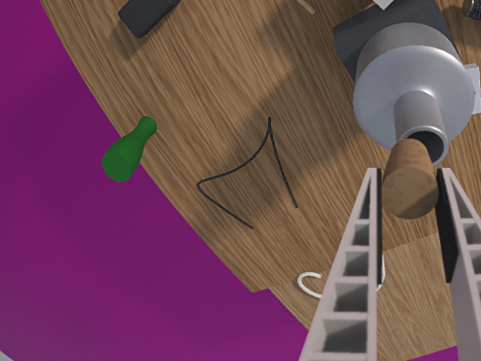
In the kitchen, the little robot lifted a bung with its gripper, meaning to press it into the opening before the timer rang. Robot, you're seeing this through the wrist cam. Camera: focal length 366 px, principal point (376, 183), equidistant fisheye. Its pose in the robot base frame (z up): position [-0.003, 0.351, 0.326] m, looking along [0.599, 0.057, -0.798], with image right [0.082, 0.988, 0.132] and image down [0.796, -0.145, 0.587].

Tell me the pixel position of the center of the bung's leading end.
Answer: (409, 156)
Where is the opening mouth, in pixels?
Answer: (422, 148)
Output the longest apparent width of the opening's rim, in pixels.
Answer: 43
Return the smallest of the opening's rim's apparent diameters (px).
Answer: 35
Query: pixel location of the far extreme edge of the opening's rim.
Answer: (425, 165)
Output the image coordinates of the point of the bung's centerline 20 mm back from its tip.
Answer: (409, 176)
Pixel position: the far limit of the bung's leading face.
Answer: (411, 173)
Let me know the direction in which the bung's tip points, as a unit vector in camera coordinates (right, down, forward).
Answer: [0.08, -0.44, 0.89]
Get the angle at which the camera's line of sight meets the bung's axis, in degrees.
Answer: 21.9
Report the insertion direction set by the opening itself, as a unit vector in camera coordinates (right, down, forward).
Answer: [0.00, -0.65, 0.76]
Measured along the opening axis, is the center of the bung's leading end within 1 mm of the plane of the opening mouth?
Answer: No
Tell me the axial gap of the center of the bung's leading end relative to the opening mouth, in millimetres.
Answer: 8.9
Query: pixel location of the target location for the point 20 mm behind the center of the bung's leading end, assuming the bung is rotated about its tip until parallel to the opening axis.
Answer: (412, 187)
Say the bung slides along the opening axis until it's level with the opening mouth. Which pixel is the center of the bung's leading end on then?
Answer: (407, 144)
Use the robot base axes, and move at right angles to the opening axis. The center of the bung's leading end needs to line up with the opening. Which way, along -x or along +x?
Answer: +x
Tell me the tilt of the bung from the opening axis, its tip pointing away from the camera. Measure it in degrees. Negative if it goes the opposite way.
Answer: 14.7
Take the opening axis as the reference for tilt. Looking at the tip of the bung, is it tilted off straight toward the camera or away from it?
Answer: Away
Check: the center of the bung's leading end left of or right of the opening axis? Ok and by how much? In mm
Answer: 6.4 mm left
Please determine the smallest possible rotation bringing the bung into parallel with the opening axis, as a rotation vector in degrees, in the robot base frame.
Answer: [-3, 14, 2]
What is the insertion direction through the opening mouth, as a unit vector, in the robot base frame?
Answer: [-0.06, 0.14, -0.99]
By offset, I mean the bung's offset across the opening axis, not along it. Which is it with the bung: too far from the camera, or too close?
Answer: Too close to the camera, 3.4 mm.
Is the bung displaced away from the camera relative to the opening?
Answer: No
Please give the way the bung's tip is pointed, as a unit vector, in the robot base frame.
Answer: [0.19, 0.19, -0.96]
